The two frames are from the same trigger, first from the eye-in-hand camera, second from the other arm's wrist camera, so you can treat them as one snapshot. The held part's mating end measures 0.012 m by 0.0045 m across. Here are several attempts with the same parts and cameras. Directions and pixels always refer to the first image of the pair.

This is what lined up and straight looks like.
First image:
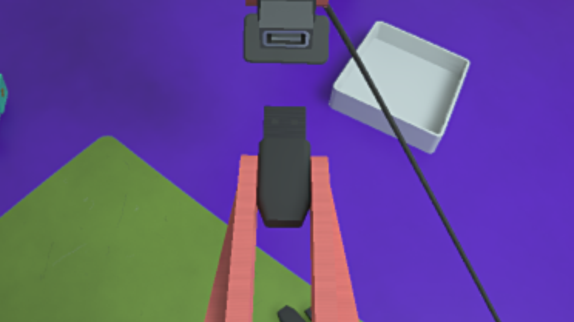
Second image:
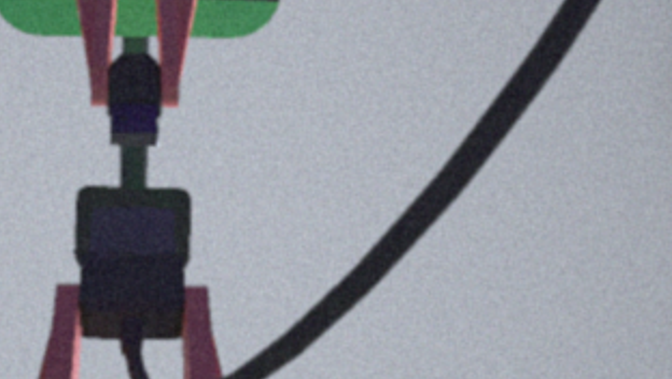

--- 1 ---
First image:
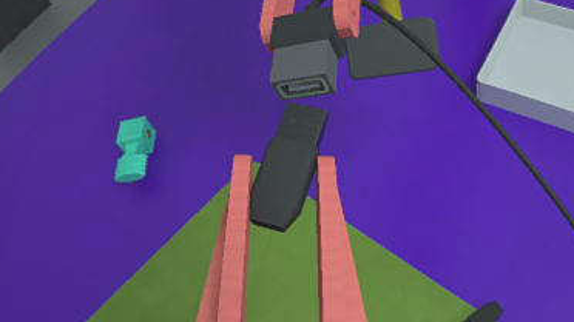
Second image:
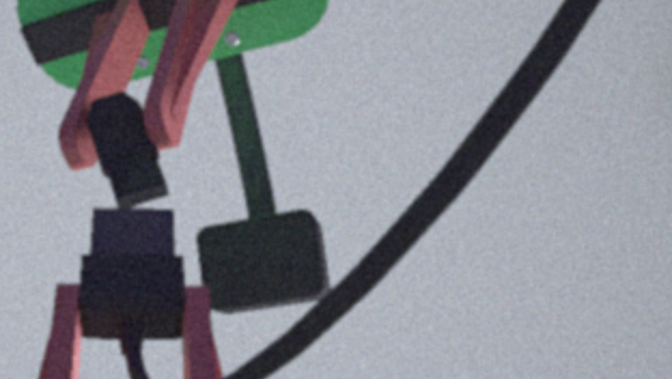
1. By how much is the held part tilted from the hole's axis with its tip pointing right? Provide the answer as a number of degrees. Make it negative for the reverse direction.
12
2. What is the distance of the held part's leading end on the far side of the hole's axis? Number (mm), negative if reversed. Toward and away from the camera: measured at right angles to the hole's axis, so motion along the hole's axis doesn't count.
0.1

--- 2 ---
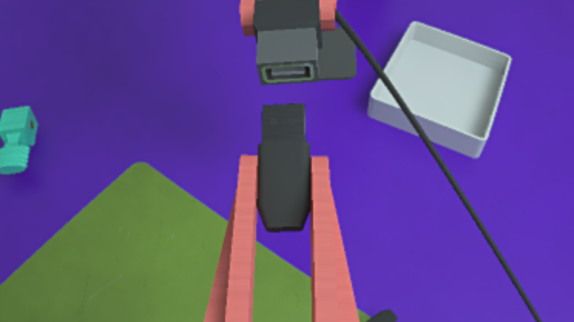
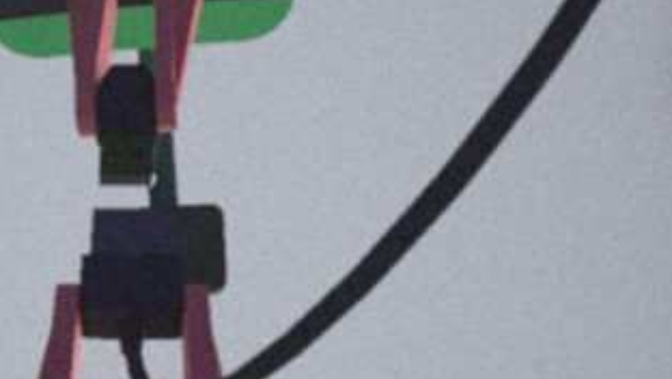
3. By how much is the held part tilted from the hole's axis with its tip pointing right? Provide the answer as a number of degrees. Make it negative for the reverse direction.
-1
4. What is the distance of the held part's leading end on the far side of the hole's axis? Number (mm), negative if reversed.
5.1
